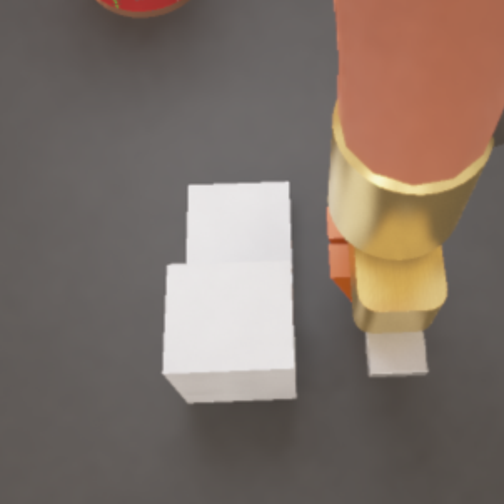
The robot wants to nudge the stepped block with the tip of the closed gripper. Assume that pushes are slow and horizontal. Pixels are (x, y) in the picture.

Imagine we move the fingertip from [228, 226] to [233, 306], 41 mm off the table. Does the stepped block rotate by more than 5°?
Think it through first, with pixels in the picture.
In the picture, it goes mostly down.
The center of mass is at [237, 309]. Projected to the push's height, it's at [233, 296].
The push's line passes through the center of mass.
Pushing down, through the center of mass, slides it with almost no turn.
Answer: No
